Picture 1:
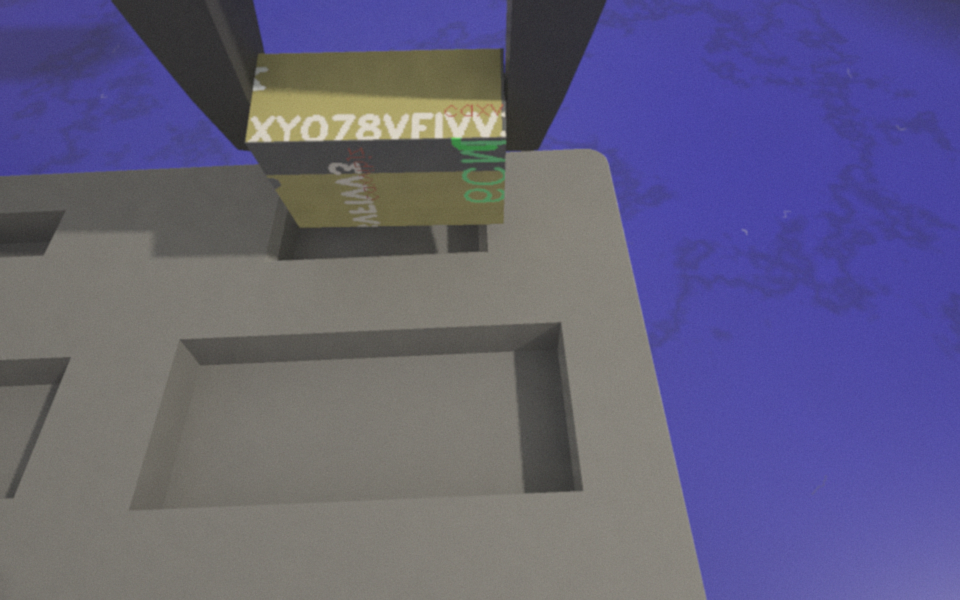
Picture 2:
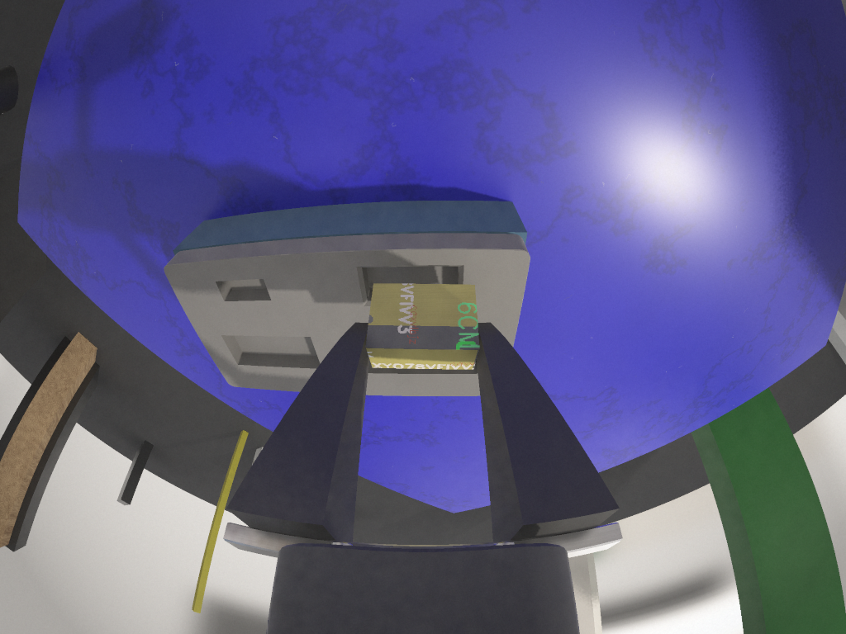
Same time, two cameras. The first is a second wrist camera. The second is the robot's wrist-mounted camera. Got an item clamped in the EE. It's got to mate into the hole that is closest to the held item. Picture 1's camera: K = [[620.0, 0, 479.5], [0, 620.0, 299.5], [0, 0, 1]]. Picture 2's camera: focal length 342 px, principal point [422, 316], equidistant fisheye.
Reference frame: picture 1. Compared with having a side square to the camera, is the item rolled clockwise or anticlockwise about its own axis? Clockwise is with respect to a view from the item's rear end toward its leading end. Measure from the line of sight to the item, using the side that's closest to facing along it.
Clockwise
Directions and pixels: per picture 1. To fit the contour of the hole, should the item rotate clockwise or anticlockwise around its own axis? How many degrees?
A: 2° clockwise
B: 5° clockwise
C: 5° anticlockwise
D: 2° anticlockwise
D
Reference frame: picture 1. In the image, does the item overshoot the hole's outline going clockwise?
Yes.
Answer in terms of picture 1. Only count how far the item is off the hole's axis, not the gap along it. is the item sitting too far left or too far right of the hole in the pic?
too far right
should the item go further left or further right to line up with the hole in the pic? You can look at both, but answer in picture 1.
further left
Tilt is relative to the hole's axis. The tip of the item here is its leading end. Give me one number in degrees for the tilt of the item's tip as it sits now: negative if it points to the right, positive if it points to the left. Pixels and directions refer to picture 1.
-3°
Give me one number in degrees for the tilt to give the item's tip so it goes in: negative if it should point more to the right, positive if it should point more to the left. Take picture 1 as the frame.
+3°
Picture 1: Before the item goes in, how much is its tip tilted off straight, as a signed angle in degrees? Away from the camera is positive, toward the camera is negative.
+15°
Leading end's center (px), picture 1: [403, 187]
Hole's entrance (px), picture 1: [379, 217]
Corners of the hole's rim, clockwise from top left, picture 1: [288, 190], [476, 182], [479, 245], [274, 255]
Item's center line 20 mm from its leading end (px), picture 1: [388, 135]
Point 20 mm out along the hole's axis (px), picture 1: [363, 150]
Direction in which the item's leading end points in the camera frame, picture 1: [0.02, 0.34, 0.94]
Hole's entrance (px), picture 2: [410, 286]
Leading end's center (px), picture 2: [424, 296]
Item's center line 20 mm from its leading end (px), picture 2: [423, 334]
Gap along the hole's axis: 8.4 mm
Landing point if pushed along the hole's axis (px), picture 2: [424, 285]
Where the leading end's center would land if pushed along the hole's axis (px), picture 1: [407, 214]
